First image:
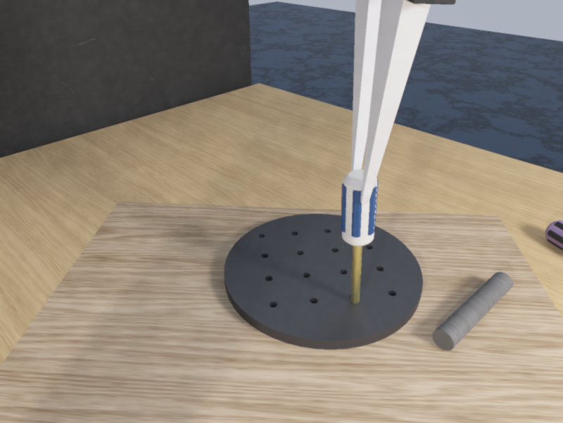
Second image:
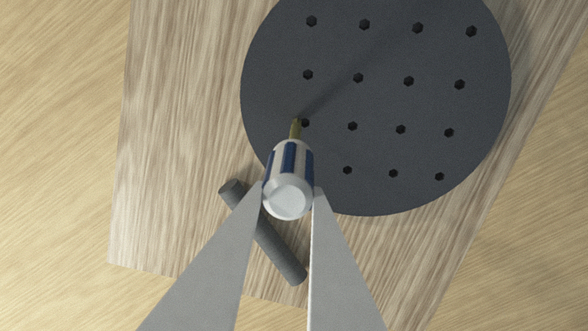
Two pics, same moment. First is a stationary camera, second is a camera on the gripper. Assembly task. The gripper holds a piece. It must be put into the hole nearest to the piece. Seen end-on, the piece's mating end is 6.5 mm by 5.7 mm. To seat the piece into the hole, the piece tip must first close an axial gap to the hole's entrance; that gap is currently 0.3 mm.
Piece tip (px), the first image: (355,301)
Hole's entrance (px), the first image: (353,296)
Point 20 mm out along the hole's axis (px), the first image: (355,276)
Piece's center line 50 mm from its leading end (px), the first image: (357,247)
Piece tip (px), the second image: (296,122)
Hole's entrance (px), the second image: (304,122)
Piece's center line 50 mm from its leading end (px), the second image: (293,151)
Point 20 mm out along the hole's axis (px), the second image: (303,135)
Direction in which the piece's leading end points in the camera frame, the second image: [0.04, -0.39, 0.92]
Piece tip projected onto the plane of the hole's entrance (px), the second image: (296,122)
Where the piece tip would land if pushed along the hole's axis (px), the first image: (355,301)

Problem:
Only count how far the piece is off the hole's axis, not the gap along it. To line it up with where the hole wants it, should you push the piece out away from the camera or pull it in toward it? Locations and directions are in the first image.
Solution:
Push out

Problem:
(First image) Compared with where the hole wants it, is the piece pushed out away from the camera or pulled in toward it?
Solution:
Pulled in

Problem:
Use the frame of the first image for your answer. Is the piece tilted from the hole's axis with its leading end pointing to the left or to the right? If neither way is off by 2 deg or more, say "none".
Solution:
Right

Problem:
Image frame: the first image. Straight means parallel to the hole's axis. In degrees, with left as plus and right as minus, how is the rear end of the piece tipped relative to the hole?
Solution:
+3°

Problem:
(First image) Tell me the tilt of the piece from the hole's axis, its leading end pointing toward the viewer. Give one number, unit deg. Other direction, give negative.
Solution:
-1
